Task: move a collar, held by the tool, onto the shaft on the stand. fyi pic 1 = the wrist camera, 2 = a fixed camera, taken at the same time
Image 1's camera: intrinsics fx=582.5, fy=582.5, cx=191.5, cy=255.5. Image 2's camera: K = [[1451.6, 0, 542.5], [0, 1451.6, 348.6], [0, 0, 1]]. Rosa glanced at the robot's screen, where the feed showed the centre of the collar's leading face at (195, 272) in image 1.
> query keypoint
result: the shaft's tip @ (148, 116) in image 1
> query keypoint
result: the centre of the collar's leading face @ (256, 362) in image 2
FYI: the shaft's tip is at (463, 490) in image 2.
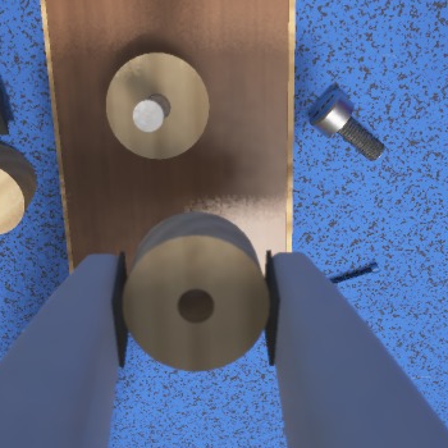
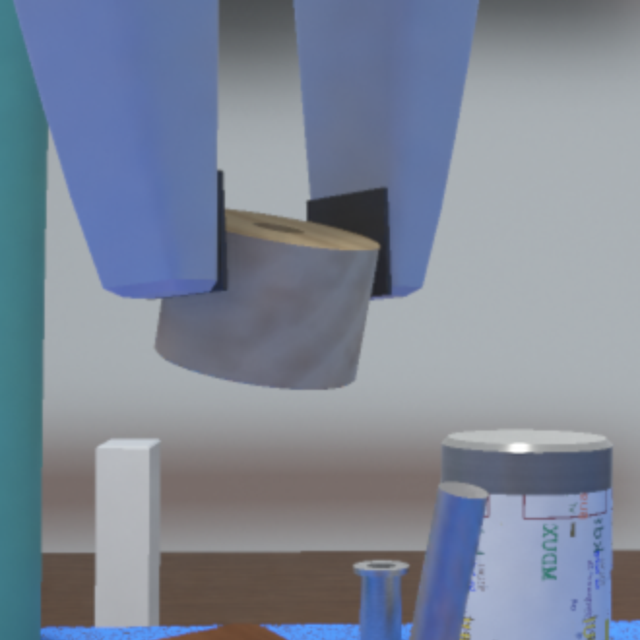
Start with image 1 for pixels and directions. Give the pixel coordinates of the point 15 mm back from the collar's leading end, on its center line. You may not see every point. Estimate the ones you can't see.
(195, 296)
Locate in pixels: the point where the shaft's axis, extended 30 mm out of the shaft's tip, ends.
(135, 128)
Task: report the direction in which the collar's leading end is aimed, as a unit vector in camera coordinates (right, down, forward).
[0.01, -0.30, 0.95]
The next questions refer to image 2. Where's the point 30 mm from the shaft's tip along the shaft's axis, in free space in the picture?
(504, 278)
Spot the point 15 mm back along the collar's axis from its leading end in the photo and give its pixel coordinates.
(273, 262)
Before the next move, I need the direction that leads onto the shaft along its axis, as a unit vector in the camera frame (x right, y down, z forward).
[-0.19, 0.97, 0.17]
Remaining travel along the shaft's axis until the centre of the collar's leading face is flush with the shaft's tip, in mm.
8.8 mm
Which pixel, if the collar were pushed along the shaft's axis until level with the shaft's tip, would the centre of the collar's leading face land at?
(246, 420)
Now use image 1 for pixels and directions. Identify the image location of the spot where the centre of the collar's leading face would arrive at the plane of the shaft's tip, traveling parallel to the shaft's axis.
(196, 261)
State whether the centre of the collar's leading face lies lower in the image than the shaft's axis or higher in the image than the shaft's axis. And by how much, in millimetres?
lower, 34.8 mm
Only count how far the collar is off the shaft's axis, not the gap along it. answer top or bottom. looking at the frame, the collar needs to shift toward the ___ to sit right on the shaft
top
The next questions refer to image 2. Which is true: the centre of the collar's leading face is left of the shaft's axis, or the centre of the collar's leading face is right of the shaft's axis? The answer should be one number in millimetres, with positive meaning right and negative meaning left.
-31.9
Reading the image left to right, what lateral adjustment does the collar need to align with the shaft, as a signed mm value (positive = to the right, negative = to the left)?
+31.9 mm
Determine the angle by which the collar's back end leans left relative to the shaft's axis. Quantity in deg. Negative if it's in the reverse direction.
0
